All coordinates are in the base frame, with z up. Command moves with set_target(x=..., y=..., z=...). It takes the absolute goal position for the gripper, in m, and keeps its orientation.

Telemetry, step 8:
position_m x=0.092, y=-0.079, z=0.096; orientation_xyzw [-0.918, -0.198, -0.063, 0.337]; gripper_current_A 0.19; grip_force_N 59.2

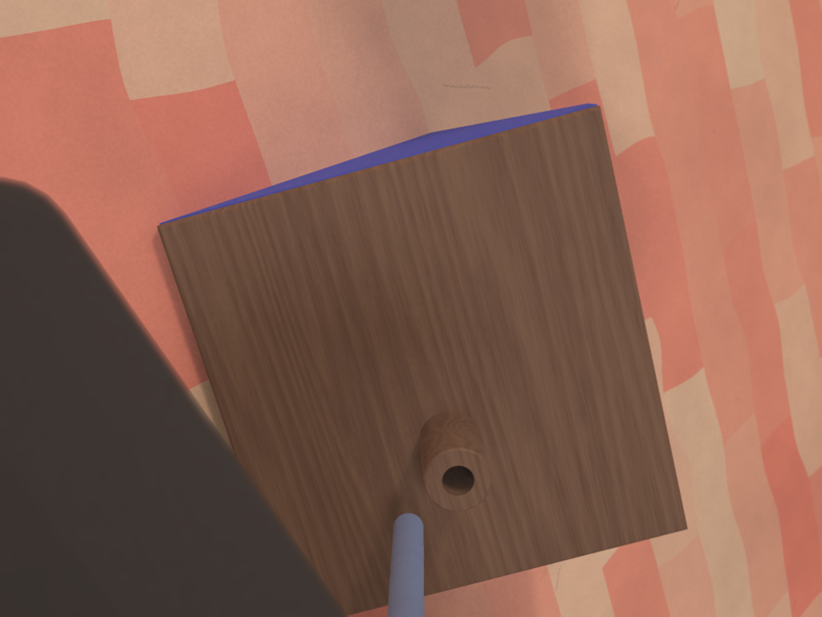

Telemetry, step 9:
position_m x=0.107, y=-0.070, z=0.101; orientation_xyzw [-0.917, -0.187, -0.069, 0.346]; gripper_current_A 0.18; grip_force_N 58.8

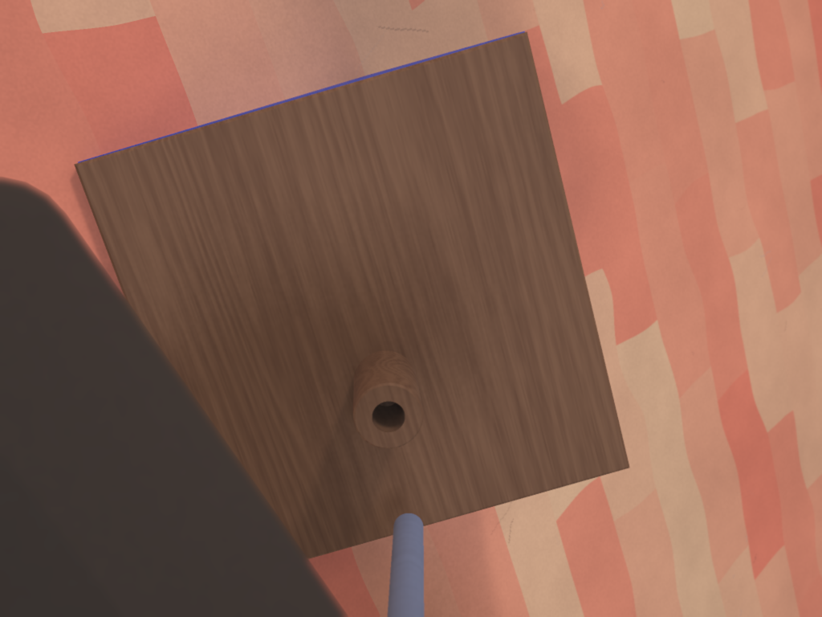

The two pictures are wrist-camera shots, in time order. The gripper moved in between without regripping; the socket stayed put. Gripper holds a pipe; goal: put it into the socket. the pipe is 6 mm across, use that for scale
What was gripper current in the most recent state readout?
0.18 A

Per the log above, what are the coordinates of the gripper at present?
x=0.107, y=-0.070, z=0.101

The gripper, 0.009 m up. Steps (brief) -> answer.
Now at x=0.107, y=-0.070, z=0.101
Move by x=0.000, y=0.000, z=0.009
x: 0.107 + 0.000 = 0.107
y: -0.070 + 0.000 = -0.070
z: 0.101 + 0.009 = 0.110
Final answer: set_target(x=0.107, y=-0.070, z=0.110)
